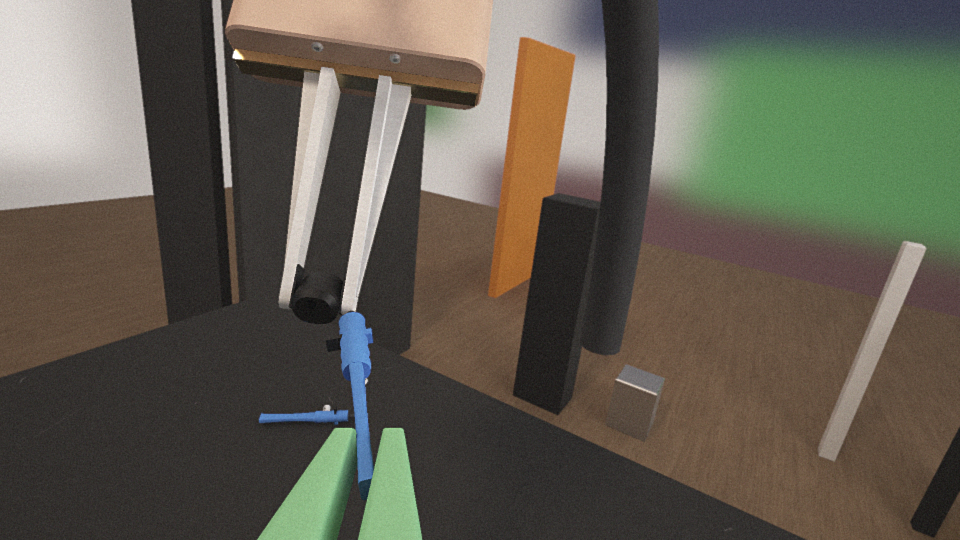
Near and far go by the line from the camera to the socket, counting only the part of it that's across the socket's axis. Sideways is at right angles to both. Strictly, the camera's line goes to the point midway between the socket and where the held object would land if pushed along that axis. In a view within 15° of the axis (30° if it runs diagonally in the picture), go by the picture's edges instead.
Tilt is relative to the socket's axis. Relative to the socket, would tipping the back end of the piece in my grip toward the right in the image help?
No

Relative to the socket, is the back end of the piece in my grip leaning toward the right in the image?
Yes

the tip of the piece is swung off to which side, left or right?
left

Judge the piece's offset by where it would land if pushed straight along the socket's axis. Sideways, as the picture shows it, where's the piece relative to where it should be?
Too far right

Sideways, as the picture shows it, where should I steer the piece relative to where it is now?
Further left
